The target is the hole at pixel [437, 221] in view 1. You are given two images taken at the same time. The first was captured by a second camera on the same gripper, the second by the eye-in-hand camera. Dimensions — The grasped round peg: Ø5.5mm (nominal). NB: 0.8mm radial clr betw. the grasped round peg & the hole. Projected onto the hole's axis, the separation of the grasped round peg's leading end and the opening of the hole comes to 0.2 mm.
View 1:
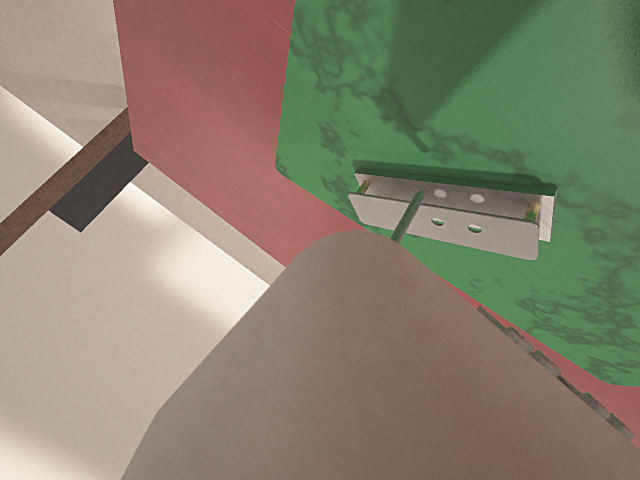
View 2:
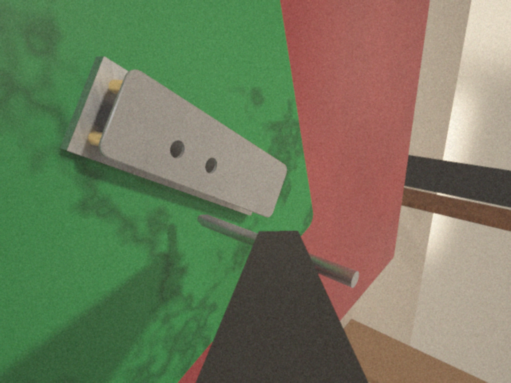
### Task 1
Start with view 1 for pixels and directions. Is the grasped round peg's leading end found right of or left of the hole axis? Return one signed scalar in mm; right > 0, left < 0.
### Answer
-14.5
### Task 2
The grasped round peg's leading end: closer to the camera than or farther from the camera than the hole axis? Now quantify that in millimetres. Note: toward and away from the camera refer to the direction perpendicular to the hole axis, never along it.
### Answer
Closer, 18.8 mm
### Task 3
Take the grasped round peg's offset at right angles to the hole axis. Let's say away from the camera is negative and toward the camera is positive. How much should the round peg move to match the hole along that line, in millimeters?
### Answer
-18.8 mm
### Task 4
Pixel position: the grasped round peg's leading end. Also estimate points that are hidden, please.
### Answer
[421, 192]
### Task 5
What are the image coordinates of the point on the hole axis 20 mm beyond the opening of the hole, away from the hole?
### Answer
[422, 249]
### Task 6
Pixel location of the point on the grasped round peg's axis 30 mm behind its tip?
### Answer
[396, 236]
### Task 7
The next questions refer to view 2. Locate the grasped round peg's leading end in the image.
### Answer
[200, 218]
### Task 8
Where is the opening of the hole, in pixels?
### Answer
[211, 165]
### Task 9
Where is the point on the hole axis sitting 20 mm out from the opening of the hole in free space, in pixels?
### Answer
[245, 174]
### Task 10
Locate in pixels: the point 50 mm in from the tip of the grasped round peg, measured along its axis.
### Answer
[295, 255]
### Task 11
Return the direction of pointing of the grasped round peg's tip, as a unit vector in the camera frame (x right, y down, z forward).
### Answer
[-0.77, -0.22, 0.60]
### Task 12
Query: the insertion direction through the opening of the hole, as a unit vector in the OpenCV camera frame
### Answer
[-0.77, -0.22, 0.60]
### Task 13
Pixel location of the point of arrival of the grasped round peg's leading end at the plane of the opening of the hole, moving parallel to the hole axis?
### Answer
[199, 218]
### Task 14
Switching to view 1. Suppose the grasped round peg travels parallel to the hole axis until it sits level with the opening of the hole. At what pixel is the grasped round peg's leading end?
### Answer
[421, 192]
